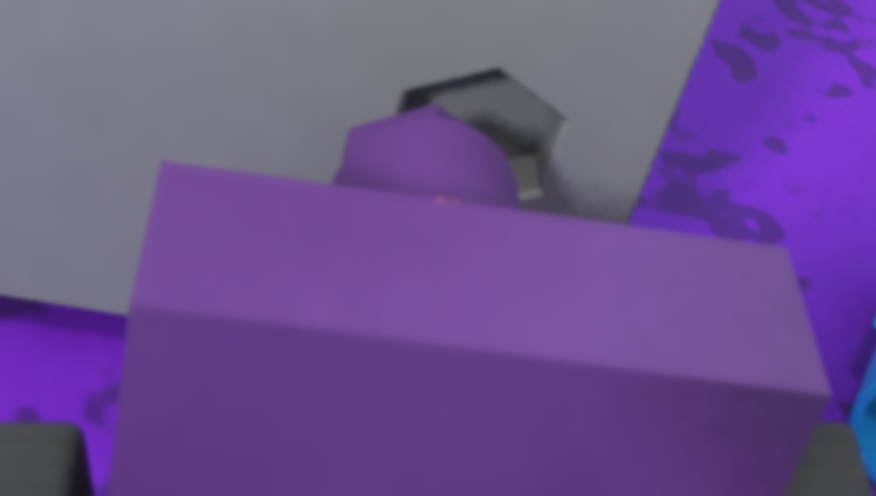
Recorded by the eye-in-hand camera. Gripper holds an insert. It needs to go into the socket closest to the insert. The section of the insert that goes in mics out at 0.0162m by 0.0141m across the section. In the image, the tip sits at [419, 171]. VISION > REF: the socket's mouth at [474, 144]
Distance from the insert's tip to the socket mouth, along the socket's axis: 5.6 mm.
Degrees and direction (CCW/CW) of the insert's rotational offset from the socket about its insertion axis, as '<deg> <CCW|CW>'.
3 CCW
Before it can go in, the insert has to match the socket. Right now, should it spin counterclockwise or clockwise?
clockwise
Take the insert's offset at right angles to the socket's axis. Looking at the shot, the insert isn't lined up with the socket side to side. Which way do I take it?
Right
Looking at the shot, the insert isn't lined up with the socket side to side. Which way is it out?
Left
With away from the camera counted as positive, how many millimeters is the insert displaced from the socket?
-2 mm
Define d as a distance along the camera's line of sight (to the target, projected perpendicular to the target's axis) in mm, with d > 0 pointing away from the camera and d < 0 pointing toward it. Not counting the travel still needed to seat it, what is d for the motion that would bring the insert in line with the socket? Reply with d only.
2
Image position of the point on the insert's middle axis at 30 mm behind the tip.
[420, 452]
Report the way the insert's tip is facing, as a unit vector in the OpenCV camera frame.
[0.00, -0.53, 0.85]
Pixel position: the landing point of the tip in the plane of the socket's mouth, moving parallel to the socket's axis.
[419, 130]
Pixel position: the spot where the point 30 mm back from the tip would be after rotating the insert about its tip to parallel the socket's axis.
[420, 452]
